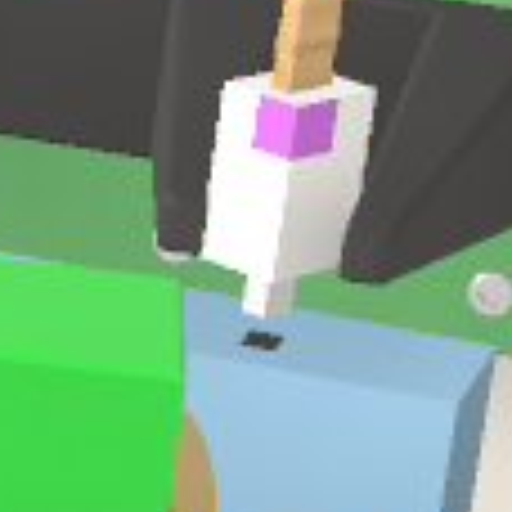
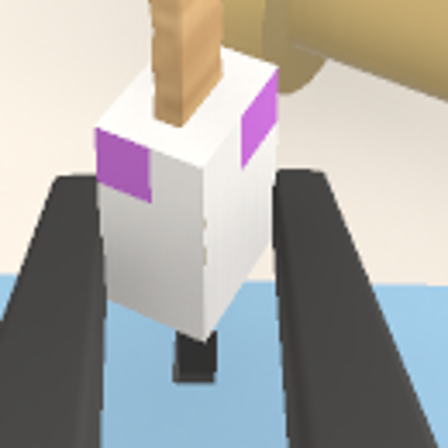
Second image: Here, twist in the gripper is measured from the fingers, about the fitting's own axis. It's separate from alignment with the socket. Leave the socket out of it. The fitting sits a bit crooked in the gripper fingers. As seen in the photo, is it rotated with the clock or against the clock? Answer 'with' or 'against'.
with

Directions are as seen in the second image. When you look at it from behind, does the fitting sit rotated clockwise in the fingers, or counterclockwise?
clockwise

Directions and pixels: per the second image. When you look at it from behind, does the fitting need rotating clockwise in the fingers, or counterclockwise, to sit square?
counterclockwise

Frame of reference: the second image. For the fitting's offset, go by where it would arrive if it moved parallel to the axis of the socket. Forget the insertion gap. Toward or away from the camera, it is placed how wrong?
Too far away from the camera

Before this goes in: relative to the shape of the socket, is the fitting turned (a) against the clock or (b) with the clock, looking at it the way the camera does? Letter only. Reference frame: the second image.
b

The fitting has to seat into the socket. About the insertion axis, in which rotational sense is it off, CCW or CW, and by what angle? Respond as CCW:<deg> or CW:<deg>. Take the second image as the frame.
CW:26
